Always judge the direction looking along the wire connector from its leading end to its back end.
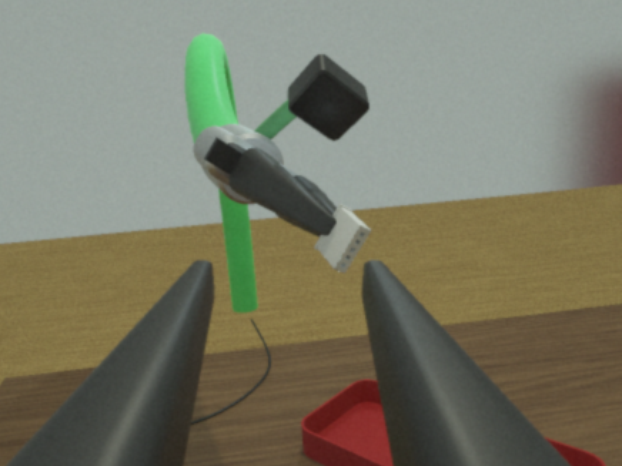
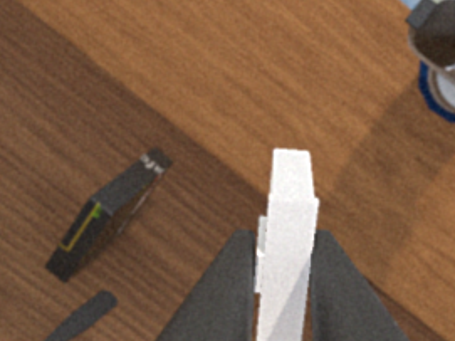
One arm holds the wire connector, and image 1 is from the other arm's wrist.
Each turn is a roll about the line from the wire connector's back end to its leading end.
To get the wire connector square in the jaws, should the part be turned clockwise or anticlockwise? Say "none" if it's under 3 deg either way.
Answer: clockwise
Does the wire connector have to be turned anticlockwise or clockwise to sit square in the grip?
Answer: clockwise
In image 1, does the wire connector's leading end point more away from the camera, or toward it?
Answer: toward
